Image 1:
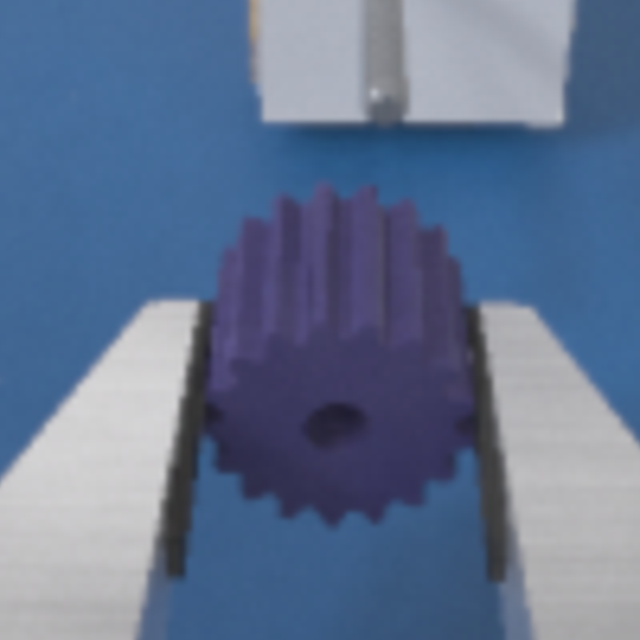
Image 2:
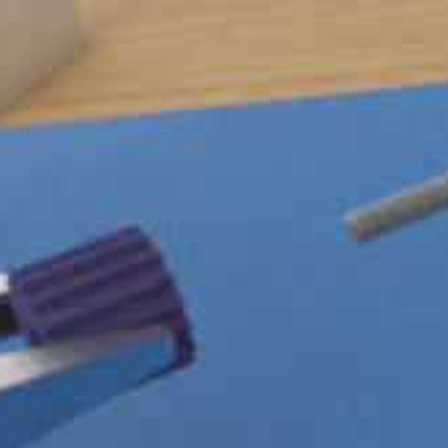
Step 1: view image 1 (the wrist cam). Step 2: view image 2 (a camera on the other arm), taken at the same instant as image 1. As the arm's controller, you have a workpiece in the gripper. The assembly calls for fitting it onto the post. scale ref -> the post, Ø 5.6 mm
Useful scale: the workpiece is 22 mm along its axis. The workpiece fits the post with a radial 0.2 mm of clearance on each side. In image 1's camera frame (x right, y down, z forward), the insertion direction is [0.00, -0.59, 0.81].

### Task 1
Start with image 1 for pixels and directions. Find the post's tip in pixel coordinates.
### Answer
x=386, y=111
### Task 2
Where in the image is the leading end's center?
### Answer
x=339, y=284
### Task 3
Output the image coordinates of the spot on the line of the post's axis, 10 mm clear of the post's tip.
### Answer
x=388, y=157
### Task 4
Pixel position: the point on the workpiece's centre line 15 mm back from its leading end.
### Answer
x=338, y=381
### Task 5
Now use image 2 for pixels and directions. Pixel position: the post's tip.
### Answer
x=350, y=230
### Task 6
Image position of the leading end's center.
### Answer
x=162, y=294
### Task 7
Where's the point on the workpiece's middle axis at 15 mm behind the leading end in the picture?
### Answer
x=77, y=328
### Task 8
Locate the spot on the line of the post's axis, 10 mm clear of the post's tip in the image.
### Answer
x=298, y=251
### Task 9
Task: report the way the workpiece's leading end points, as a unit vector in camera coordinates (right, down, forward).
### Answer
[0.84, -0.40, 0.37]
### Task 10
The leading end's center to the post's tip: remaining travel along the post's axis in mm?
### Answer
32.9 mm
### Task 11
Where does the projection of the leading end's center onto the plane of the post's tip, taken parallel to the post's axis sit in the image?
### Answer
x=337, y=225
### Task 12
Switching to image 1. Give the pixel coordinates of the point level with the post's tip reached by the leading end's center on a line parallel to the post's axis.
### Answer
x=340, y=114
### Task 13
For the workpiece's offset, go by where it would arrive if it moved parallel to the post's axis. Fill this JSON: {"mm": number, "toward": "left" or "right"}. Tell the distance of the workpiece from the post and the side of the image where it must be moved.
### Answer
{"mm": 5.4, "toward": "right"}
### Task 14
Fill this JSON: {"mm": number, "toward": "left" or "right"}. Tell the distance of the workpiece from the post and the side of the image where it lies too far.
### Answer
{"mm": 5.4, "toward": "left"}
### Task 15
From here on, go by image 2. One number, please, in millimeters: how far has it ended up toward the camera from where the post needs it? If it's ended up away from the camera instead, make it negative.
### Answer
-5.1 mm
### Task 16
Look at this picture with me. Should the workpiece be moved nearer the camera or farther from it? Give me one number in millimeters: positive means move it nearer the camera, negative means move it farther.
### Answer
+5.1 mm
